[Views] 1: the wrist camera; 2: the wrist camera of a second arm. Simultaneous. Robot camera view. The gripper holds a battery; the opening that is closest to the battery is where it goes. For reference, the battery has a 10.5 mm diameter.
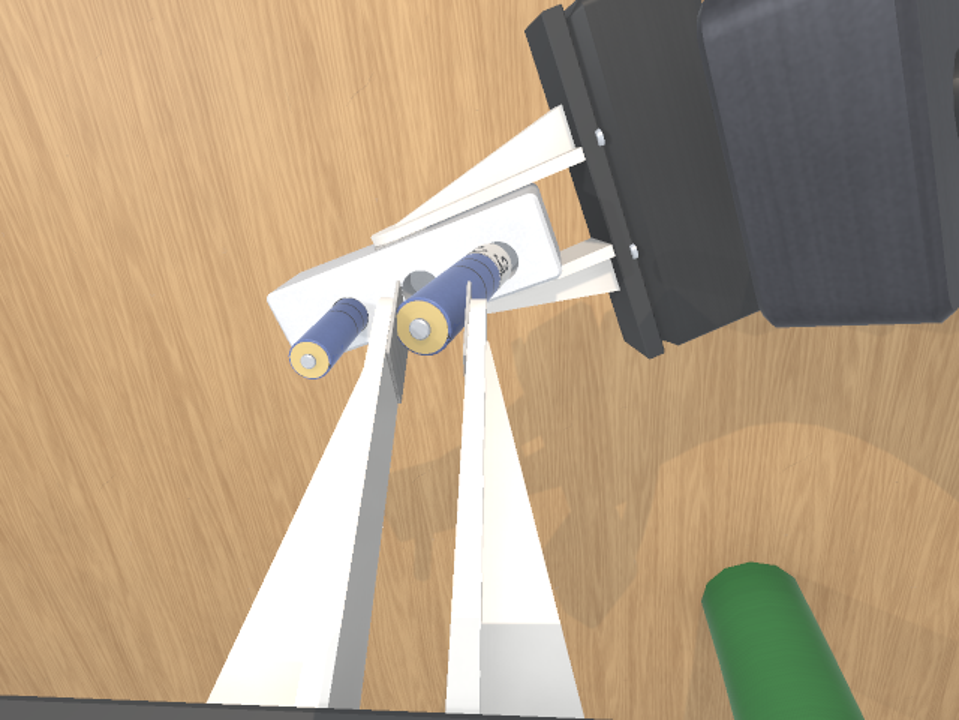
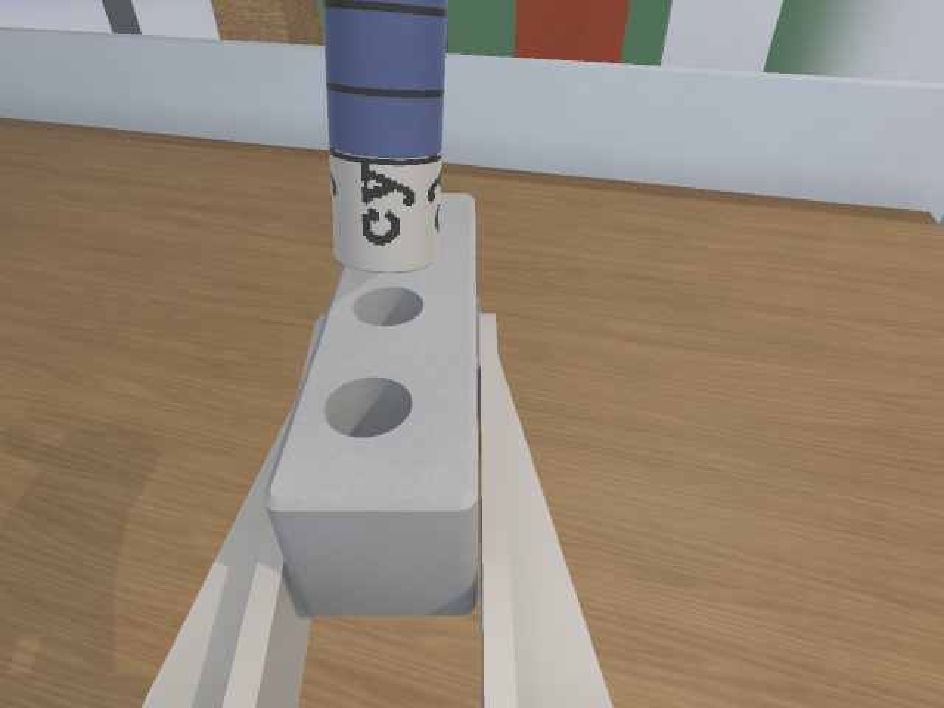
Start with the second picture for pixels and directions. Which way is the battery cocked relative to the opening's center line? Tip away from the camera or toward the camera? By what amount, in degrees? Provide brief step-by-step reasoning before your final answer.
If it were straight, the battery would be seen about 61° from end-on
It's seen about 70° from end-on
Its rear end leans 70 - 61 = 9° away from the camera, so its tip points toward the camera
=> toward, 9°
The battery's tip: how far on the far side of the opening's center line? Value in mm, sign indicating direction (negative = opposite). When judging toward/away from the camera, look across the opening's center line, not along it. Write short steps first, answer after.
The second picture: tip at (386,257), opening at (368,405)
The first picture: tip at (490,265), opening at (498,262)
Let g be the gap along the axis, d the offset away from the second picture's camera, and s the offset to the right in the second picture
s ≈ 4.2 mm
In the second picture it looks 14.8 mm out along the axis: 0.73 g + 0.68 d - 0.03 s = 14.8
In the first picture it looks -1.6 mm across the axis (right is positive): -0.67 d - 0.74 s = -1.6
Solving: g = 22.5 mm, d = -2.3 mm
=> -2.3
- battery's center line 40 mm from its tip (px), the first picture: (429,320)
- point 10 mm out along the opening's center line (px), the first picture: (495,271)
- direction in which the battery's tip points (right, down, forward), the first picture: [0.28, -0.38, 0.88]
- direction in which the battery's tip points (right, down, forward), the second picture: [-0.07, 0.87, 0.48]
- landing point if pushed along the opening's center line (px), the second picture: (402,413)
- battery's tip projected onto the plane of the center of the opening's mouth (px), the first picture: (496,244)
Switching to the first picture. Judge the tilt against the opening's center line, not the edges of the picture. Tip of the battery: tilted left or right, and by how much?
Right by 11°
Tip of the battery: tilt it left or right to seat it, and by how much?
Left by 11°
